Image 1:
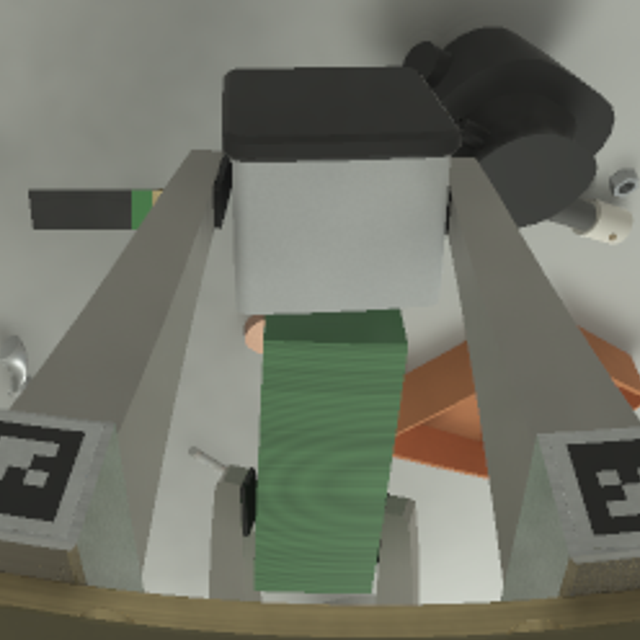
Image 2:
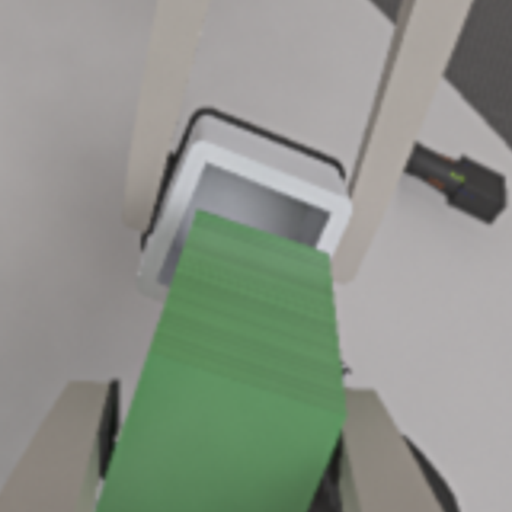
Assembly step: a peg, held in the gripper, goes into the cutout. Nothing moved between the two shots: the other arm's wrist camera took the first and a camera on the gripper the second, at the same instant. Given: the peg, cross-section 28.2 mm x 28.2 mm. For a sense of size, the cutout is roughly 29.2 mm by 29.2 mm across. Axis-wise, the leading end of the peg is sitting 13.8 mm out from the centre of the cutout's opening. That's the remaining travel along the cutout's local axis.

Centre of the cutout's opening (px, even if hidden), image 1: (329, 261)
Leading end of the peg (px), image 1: (333, 305)
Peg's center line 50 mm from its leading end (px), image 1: (317, 478)
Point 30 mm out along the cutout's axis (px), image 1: (326, 382)
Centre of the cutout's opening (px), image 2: (243, 247)
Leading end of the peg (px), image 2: (240, 293)
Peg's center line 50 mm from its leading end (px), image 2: (226, 392)
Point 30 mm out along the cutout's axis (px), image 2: (244, 295)
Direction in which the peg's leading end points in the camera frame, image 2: [0.06, -0.20, 0.98]
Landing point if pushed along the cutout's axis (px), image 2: (240, 272)
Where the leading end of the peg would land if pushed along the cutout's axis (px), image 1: (334, 248)

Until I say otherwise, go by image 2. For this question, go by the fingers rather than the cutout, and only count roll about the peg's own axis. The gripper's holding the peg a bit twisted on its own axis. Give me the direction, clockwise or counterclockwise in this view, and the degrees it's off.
Clockwise, 17.1°

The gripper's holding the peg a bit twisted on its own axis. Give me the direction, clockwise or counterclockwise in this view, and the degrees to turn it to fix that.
Counterclockwise, 17.1°

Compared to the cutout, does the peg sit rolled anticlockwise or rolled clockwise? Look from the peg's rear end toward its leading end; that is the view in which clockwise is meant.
Anticlockwise

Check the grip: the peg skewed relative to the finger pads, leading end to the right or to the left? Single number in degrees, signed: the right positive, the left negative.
3.0

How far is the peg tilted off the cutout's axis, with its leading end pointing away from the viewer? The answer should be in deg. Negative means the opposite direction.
1.1

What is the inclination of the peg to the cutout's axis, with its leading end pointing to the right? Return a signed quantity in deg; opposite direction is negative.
2.9

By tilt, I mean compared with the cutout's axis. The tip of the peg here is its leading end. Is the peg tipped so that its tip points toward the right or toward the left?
Its tip points toward the right.

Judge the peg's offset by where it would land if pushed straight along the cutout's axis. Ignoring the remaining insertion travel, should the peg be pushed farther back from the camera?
No.
